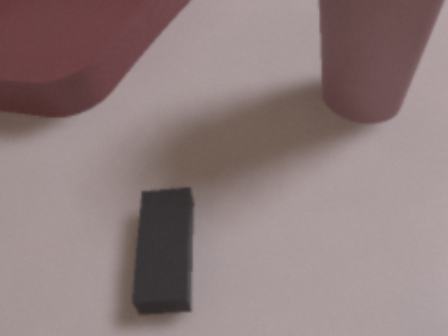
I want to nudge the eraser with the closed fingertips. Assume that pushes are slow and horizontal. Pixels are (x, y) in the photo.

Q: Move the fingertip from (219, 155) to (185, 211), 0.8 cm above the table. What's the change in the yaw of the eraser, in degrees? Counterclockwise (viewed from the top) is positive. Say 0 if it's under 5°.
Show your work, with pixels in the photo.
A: In the photo, it goes mostly down.
The center of mass is at (165, 248).
The push's line passes through the center of mass.
Pushing down, through the center of mass, slides it with almost no turn.
Answer: 0
